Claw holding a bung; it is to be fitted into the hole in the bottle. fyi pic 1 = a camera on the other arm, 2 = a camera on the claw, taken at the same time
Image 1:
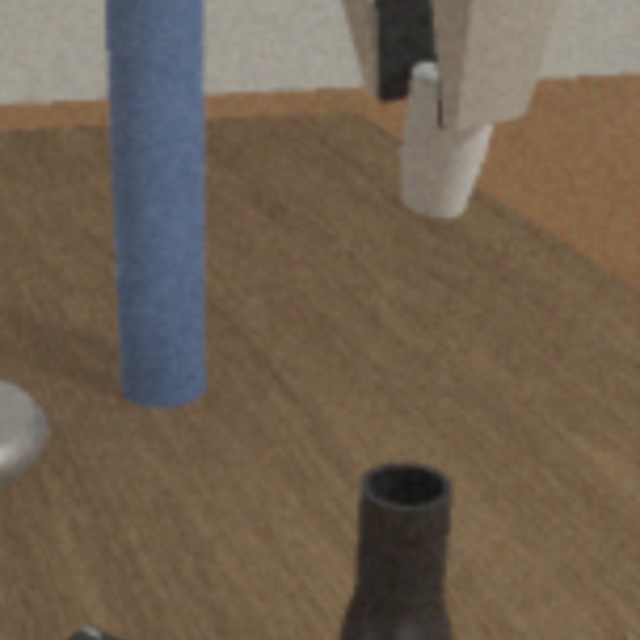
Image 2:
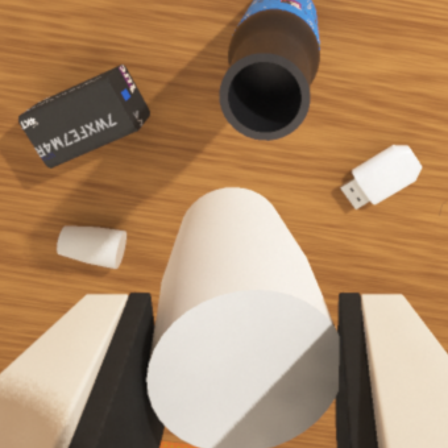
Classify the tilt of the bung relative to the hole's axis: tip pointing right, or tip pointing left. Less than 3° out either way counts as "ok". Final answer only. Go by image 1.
left
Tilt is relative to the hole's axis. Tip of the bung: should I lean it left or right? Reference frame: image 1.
Right.
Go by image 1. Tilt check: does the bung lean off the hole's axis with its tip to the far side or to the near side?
far side
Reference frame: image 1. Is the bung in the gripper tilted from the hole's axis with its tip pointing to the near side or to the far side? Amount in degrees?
7.5° to the far side
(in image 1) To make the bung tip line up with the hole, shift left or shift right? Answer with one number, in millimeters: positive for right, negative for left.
-1.3
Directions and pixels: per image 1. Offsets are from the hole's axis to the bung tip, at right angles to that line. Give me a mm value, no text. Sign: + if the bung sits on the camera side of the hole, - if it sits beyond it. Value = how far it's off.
-1.0
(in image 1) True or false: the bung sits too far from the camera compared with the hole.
True
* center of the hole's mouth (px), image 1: (406, 485)
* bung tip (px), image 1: (432, 202)
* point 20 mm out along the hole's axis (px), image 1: (411, 415)
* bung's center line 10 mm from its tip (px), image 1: (440, 161)
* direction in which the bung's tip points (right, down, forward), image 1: [-0.18, 0.82, 0.55]
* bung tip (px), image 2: (231, 233)
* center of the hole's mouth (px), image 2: (264, 97)
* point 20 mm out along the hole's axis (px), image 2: (259, 123)
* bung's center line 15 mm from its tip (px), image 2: (238, 293)
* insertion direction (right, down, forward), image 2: [0.00, -0.34, 0.94]
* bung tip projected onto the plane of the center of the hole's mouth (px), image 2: (264, 91)
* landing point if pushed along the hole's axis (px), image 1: (412, 483)
